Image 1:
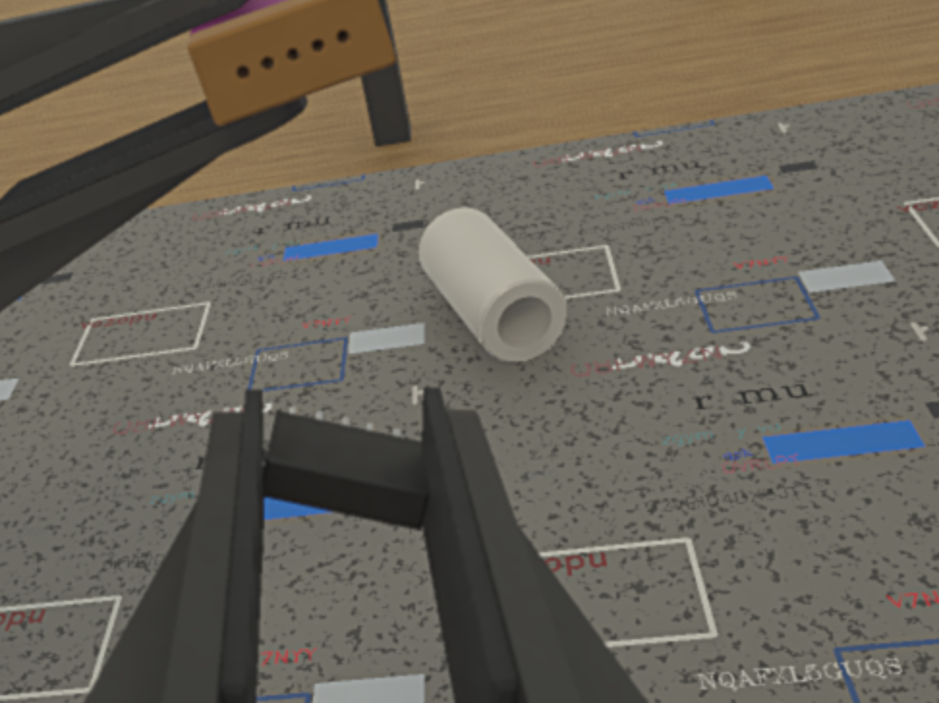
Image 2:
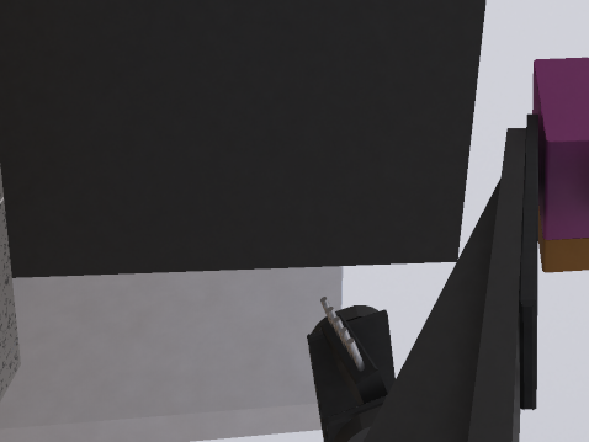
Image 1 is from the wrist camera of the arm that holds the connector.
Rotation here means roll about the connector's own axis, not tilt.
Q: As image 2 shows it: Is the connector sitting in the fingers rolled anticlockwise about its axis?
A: Yes
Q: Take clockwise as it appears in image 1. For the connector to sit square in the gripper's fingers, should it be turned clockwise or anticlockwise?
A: Anticlockwise
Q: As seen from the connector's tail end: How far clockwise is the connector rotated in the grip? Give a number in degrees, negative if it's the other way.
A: 12
